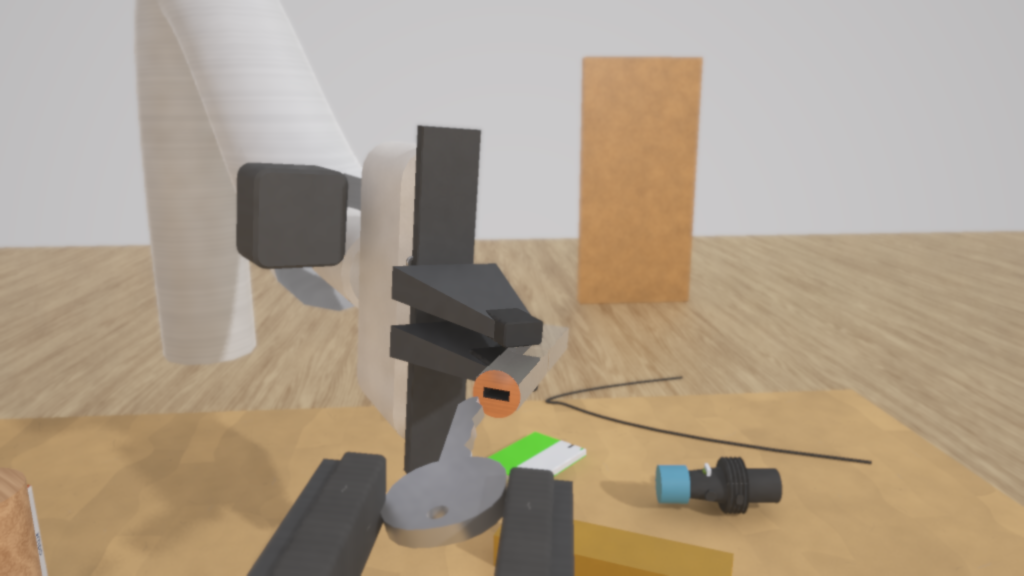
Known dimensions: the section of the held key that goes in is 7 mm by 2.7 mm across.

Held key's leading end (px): [475, 401]
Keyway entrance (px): [496, 394]
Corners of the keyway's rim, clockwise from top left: [483, 386], [510, 391], [509, 402], [482, 397]
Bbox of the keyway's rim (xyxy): [482, 386, 510, 402]
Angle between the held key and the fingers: 0°
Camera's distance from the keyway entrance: 18.4 cm
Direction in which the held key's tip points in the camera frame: [0.07, -0.27, 0.96]
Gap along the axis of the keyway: 9.7 mm
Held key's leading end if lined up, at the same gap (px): [484, 407]
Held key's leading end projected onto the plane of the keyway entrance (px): [487, 389]
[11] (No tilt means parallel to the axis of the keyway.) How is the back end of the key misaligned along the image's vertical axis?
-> Tilted down
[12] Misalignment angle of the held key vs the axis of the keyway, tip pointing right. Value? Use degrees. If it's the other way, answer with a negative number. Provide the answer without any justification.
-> -12
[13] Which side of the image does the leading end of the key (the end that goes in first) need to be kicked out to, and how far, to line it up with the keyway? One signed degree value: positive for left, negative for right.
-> -12°
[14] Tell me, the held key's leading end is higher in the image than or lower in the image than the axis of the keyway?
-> Higher
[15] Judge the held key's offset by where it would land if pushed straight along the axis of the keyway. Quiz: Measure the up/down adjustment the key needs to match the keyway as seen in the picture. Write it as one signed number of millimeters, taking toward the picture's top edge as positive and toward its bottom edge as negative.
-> -1.1 mm
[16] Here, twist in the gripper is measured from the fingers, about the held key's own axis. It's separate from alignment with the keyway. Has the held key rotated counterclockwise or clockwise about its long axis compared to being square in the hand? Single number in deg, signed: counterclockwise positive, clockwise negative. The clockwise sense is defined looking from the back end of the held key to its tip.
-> 15
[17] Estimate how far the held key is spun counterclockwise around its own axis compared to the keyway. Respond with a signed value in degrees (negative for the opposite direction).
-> 15
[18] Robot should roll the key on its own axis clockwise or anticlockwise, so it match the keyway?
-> clockwise
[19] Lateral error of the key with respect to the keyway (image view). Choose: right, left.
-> Left
